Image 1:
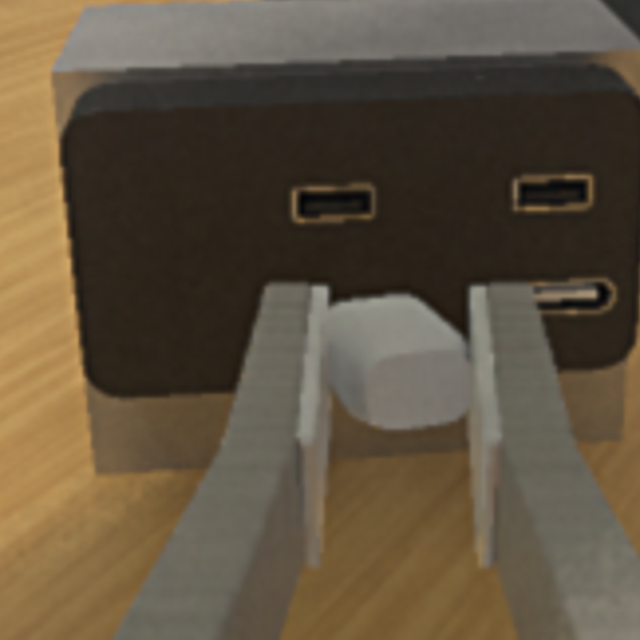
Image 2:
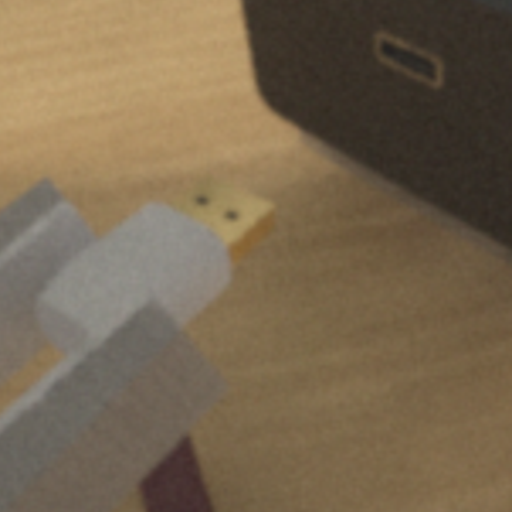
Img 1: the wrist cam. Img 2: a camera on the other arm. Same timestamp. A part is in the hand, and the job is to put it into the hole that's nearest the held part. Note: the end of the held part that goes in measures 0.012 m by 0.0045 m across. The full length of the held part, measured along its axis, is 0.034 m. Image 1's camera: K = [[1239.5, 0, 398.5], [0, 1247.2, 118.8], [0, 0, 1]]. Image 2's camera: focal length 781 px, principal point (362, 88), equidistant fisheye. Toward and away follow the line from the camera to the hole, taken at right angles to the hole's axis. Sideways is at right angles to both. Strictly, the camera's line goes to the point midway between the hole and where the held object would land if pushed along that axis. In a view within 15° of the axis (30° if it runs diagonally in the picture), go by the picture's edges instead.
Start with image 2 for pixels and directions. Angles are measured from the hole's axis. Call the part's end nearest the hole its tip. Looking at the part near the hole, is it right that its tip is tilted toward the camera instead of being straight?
No
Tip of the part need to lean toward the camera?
Yes
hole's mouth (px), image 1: (333, 203)
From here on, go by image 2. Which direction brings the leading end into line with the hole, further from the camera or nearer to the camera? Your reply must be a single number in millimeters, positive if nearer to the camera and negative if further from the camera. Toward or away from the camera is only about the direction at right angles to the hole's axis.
-1.5
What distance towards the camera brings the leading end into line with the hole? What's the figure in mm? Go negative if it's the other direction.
-1.5
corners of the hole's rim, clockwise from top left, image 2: (379, 35), (438, 62), (437, 84), (380, 57)
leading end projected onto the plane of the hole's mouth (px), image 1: (337, 195)
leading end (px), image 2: (241, 201)
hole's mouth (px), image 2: (408, 59)
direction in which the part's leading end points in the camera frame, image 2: [0.49, -0.38, 0.78]
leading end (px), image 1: (352, 316)
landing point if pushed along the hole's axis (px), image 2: (411, 54)
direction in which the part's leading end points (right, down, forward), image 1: [-0.25, -0.08, 0.96]
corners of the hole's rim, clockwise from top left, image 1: (295, 191), (370, 187), (370, 215), (296, 218)
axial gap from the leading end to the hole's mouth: 40.7 mm
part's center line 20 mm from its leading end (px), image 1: (388, 355)
